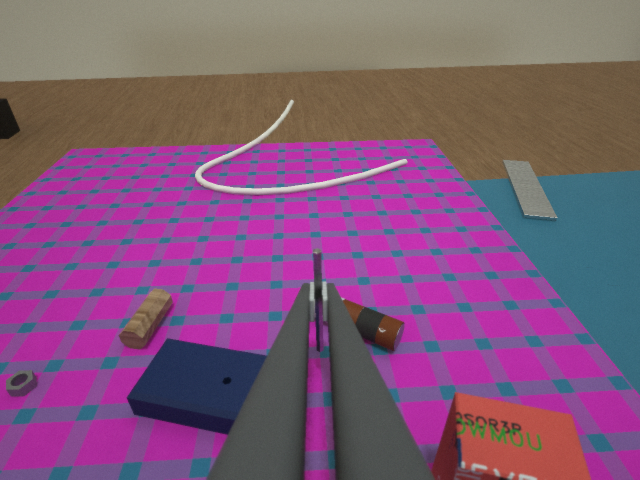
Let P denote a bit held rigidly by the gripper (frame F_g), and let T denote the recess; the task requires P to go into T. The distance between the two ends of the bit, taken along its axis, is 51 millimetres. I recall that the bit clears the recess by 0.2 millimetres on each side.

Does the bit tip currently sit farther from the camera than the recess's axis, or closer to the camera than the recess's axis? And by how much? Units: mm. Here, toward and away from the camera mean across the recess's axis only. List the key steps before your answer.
Lower end at (320, 349), recess at (227, 380)
Gap along the axis ≈ 3.2 mm
Pushed straight in, it lands at (320, 354)
Its miss has a component of 12.7 px farther from the camera
Scale that way ≈ 1.97 px/mm
Offset = 12.7 / 1.97 = 6.4 mm
So: farther, 6.4 mm
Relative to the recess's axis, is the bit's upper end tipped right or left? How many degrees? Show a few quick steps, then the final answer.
Lower end at (320, 349)
50 mm back along its center line: (317, 251)
If it were straight, that would be at (319, 253)
The difference has a component of 1.7 px left
At about 2.81 px/mm, that's 1.7 / 2.81 = 0.6 mm
Its upper end leans asin(0.6 / 50) = 1° that way, so its lower end points right
So: left, 1°
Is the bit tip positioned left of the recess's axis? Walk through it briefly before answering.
Lower end at (320, 349), recess at (227, 380)
Gap along the axis ≈ 3.2 mm
Pushed straight in, it lands at (320, 354)
Its miss has a component of 95.2 px right
Scale that way ≈ 2.45 px/mm
Offset = 95.2 / 2.45 = 38.9 mm
So: no
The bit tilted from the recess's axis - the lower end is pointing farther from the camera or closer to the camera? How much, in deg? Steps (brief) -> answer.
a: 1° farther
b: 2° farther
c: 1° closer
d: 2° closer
If it were straight, the bit would be seen about 40° from end-on
It's seen about 42° from end-on
Its upper end leans 42 - 40 = 2° farther from the camera, so its lower end points closer to the camera
So: d
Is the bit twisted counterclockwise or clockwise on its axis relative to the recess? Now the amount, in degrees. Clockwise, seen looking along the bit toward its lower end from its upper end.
Hard to tell from this view: somewhere between 7° counterclockwise and 41° counterclockwise. I'd look again from closer, or from another side.
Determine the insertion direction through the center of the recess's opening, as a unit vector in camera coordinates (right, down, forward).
[0.01, 0.82, 0.57]
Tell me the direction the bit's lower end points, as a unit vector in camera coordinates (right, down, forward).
[0.02, 0.84, 0.55]
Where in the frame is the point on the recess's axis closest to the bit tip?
(226, 375)
